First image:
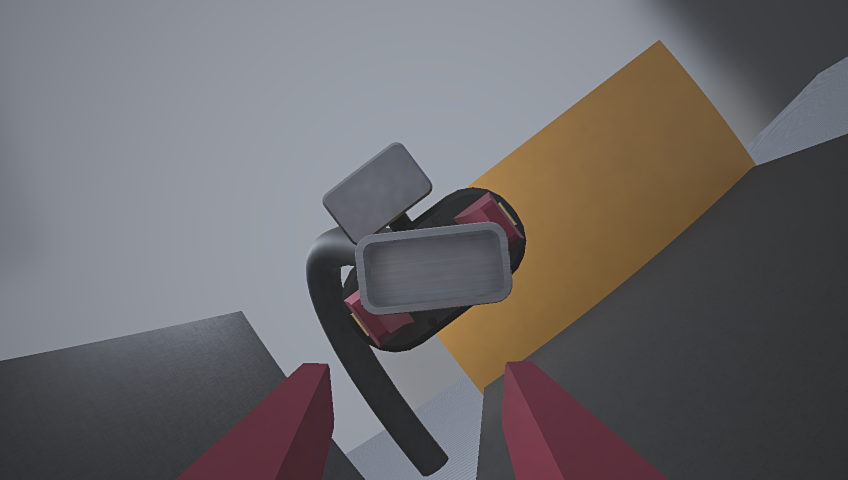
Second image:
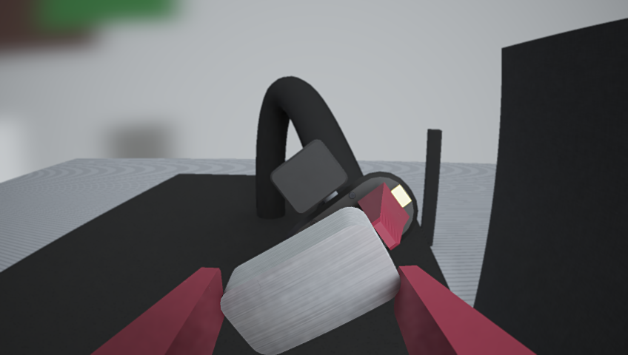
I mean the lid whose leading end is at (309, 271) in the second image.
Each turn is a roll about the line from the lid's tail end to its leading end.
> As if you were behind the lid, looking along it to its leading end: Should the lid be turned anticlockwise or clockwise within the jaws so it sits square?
Clockwise
